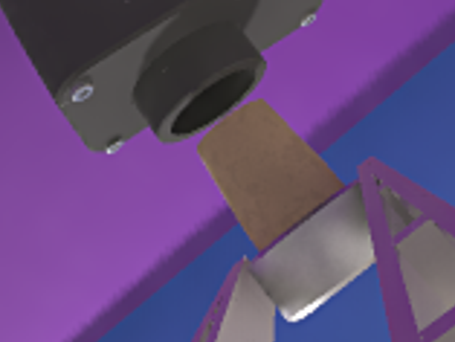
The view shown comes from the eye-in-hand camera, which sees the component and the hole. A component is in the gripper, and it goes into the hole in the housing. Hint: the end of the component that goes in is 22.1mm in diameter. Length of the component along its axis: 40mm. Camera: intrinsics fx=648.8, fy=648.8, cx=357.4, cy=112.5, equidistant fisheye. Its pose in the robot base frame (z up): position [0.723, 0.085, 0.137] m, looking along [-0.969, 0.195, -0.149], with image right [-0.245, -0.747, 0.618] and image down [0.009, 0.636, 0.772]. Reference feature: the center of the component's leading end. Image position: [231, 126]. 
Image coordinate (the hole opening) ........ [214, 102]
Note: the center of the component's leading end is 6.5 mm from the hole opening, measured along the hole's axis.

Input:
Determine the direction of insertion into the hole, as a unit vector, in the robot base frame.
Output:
[0.00, 0.00, -1.00]
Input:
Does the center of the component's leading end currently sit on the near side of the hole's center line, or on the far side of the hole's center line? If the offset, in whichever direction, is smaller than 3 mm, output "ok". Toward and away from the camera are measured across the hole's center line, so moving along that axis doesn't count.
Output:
ok
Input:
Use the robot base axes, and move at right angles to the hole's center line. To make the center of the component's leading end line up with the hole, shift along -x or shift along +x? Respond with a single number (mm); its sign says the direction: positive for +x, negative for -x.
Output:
0.0
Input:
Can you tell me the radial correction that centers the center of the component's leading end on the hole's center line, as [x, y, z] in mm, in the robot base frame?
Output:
[0.0, 0.0, 0.0]
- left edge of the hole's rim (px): [172, 133]
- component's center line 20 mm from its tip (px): [288, 201]
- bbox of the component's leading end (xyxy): [196, 98, 265, 153]
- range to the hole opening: 14.0 cm
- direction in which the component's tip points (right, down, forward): [-0.62, -0.77, 0.14]
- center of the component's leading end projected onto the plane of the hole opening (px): [213, 102]
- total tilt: 0.6°
